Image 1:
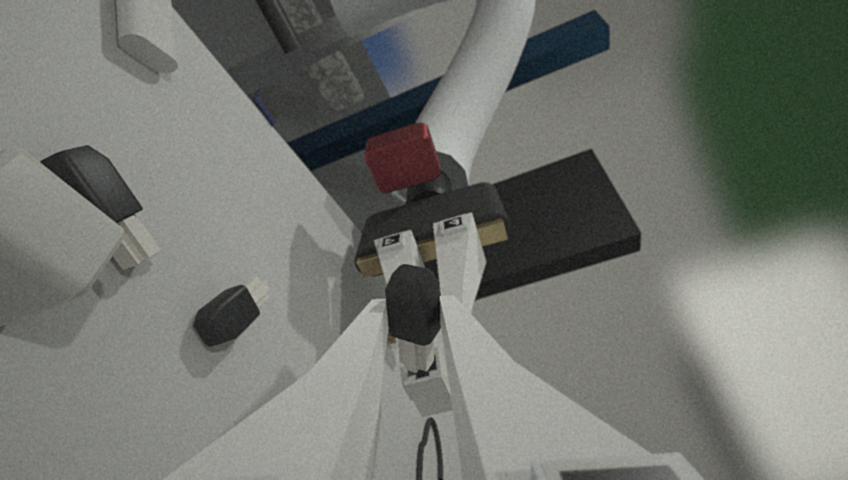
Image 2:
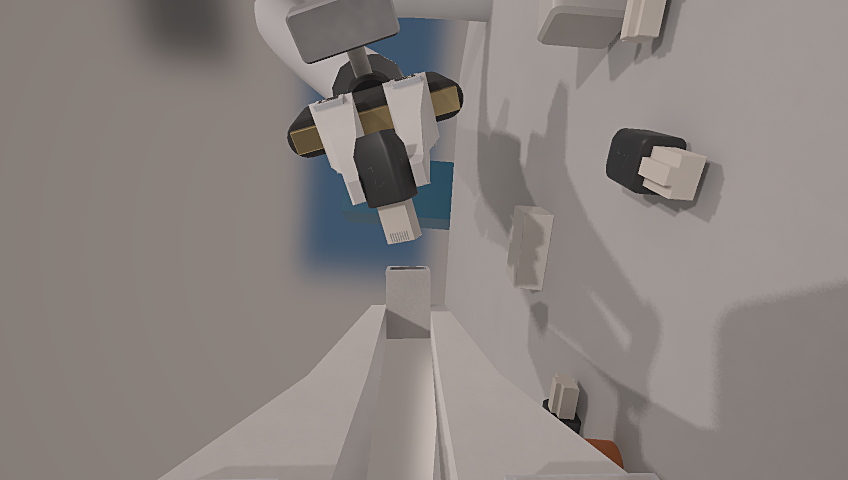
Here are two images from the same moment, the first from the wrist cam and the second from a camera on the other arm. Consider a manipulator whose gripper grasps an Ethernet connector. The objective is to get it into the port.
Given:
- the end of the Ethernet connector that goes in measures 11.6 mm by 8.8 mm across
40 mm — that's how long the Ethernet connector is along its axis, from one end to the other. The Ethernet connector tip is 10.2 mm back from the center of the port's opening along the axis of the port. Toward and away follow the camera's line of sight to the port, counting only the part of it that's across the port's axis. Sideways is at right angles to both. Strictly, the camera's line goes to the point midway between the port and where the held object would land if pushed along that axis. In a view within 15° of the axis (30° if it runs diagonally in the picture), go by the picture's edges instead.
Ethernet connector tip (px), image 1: (416, 361)
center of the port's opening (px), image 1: (421, 365)
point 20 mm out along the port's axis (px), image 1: (406, 334)
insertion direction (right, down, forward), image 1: [0.30, 0.77, 0.57]
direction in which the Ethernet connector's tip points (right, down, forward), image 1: [0.04, 0.88, 0.47]
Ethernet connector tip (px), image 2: (405, 239)
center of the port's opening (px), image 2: (407, 268)
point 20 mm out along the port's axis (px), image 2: (407, 213)
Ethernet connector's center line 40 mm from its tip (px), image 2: (374, 134)
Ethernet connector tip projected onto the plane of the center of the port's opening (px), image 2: (405, 266)
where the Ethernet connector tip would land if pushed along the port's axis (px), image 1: (424, 377)
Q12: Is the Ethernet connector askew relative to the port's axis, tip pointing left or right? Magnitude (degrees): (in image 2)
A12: right, 16°
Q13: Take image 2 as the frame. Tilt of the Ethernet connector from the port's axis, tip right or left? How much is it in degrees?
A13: right, 16°
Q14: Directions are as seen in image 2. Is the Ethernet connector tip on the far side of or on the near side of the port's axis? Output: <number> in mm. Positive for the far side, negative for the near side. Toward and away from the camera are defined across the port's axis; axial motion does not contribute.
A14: 5.8
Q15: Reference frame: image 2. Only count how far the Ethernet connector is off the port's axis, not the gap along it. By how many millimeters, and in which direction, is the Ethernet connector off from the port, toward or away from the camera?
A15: 5.8 mm away from the camera
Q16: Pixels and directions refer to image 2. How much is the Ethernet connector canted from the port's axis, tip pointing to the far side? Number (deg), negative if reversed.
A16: 8
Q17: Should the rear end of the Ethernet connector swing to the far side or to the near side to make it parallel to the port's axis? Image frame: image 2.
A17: far side
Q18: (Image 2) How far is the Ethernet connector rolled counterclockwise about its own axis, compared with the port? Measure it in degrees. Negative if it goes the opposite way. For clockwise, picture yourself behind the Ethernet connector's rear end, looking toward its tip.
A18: -28
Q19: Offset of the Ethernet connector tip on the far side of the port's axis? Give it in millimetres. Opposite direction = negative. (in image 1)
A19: -5.8
